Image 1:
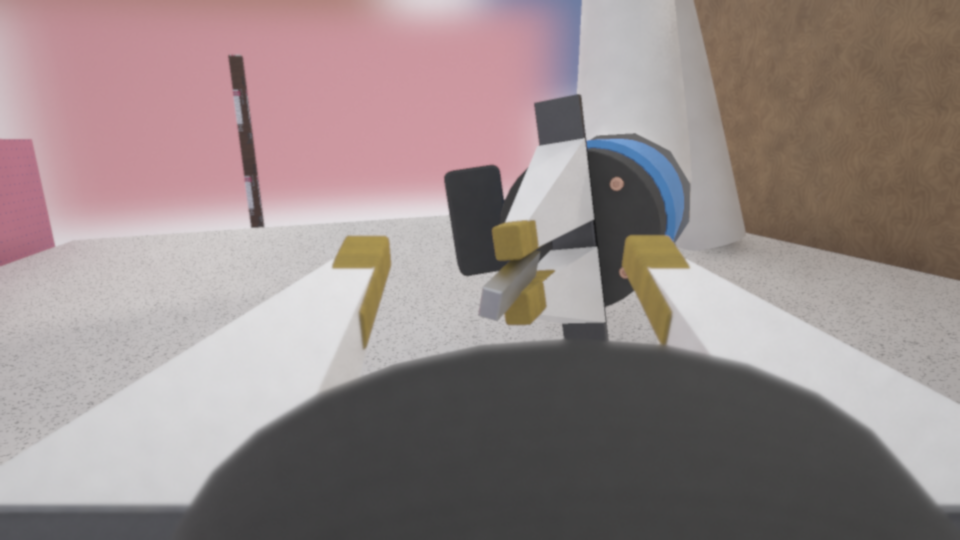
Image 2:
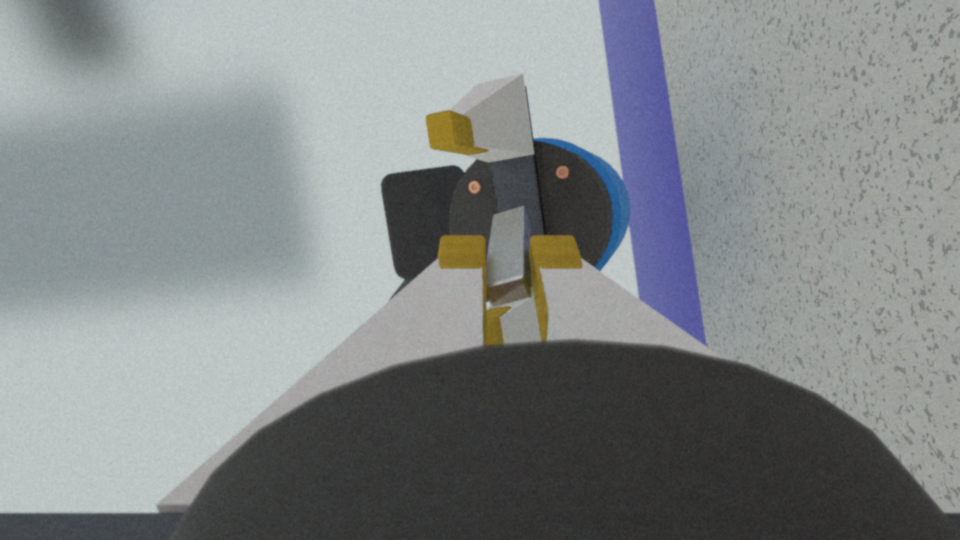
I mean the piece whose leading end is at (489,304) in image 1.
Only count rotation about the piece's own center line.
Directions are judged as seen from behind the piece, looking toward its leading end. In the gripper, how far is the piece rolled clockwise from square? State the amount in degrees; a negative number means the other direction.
-20
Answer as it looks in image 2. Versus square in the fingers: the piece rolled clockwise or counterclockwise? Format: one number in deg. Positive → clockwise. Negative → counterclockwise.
-20
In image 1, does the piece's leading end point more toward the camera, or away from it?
Toward
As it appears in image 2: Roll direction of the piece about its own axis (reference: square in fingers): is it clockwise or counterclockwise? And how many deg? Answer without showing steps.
Counterclockwise, 20°
